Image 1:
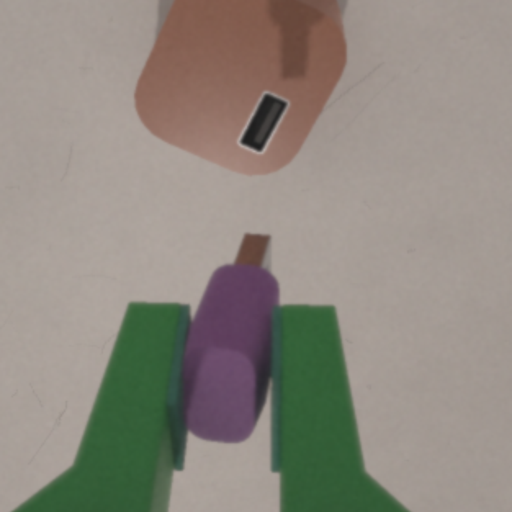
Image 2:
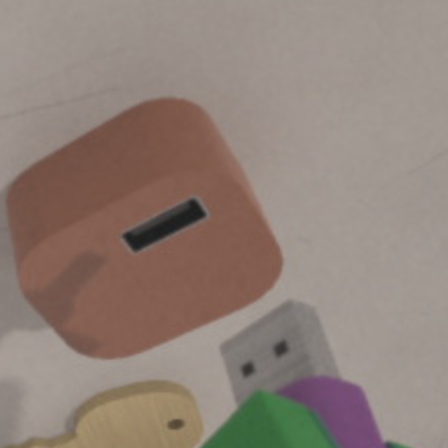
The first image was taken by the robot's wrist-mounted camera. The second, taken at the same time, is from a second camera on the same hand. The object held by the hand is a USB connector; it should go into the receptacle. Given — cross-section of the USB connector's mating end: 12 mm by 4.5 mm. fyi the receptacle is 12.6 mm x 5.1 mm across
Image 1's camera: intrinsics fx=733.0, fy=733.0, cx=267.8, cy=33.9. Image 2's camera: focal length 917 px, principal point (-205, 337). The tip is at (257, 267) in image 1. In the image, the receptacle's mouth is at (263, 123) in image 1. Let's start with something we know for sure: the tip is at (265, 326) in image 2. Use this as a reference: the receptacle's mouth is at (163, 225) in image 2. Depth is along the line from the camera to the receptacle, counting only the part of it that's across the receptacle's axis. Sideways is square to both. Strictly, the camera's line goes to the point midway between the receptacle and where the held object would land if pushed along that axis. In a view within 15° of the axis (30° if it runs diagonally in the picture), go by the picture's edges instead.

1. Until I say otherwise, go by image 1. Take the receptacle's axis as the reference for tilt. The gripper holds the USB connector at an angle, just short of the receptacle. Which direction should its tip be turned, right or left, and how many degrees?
Left, 7 degrees
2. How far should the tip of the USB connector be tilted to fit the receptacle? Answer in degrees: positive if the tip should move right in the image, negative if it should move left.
-7°
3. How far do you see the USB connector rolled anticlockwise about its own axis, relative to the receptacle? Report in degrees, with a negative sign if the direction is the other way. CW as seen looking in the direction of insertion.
+26
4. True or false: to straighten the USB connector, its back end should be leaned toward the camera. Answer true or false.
false
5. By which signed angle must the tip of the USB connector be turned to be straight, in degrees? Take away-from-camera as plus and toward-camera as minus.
-7°
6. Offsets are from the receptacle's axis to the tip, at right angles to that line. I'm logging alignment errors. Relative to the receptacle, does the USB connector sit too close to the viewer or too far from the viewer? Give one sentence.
It sits too far from the viewer.
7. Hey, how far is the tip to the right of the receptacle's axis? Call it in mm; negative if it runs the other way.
+1.2
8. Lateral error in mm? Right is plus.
1.2 mm
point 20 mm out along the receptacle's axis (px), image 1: (258, 176)
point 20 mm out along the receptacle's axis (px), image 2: (193, 313)
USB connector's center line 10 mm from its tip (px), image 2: (287, 392)
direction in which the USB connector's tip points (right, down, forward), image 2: [0.01, -0.83, 0.56]
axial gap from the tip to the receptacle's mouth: 31.5 mm
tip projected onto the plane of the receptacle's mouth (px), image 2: (204, 179)
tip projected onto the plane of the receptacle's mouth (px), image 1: (265, 166)
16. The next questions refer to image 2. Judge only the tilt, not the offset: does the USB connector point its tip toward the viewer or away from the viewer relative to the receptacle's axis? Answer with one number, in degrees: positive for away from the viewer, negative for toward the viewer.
-10
